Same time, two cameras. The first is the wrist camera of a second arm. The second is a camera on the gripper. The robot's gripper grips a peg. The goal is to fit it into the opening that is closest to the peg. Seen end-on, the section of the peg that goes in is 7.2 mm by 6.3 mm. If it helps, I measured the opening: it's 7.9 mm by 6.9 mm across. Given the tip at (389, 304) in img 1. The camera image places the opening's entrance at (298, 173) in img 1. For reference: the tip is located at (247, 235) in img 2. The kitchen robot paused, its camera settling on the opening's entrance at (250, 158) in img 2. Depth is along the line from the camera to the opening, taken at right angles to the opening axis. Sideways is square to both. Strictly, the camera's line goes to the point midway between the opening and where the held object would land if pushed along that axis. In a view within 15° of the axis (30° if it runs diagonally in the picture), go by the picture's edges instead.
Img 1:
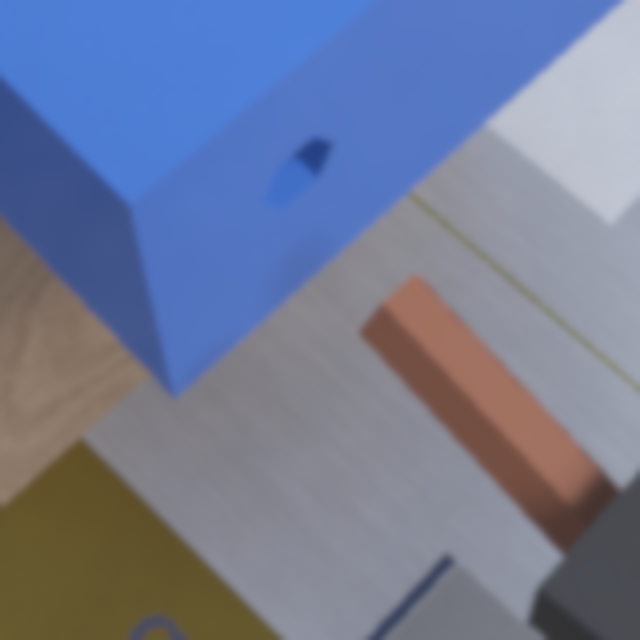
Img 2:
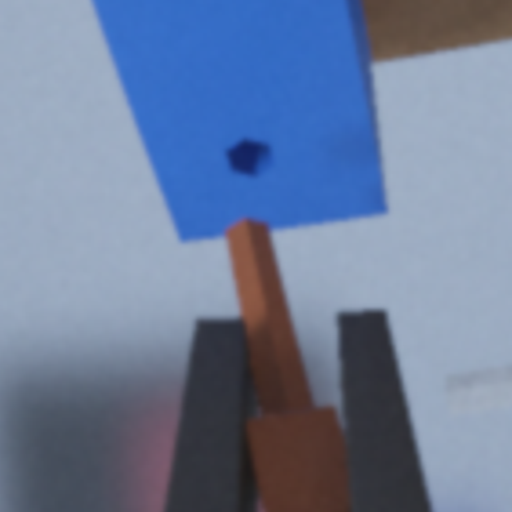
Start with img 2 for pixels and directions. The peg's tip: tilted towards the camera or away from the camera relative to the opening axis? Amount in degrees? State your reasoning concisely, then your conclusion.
If it were straight, the peg would be seen about 45° from end-on
It's seen about 43° from end-on
Its rear end leans 45 - 43 = 2° towards the camera, so its tip points away from the camera
Answer: 2° away
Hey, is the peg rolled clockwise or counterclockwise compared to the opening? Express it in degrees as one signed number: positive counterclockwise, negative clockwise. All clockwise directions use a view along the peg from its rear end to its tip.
-8
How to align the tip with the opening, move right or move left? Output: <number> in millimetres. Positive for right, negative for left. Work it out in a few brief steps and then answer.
Tip at (247, 235), opening at (250, 158)
Gap along the axis ≈ 13.7 mm
Pushed straight in, it lands at (251, 172)
Its miss has a component of 1.9 px right
Scale that way ≈ 6.64 px/mm
Offset = 1.9 / 6.64 = 0.3 mm
Answer: -0.3
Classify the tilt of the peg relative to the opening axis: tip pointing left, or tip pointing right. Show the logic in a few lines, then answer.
Tip at (247, 235)
30 mm back along its center line: (285, 401)
If it were straight, that would be at (239, 409)
The difference has a component of 45.5 px right
At about 8.47 px/mm, that's 45.5 / 8.47 = 5.4 mm
Its rear end leans asin(5.4 / 30) = 10° that way, so its tip points left
Answer: left
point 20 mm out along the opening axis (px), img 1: (473, 337)
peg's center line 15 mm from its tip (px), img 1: (525, 450)
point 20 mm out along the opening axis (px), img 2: (244, 253)
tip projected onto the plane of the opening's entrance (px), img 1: (272, 192)
